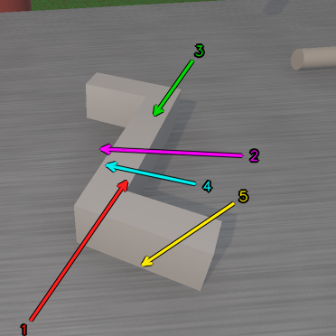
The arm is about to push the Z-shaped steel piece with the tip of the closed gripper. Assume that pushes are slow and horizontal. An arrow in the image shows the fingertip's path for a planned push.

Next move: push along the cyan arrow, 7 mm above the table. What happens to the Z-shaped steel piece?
It slides, and turns clockwise by about 10° (seen from above).
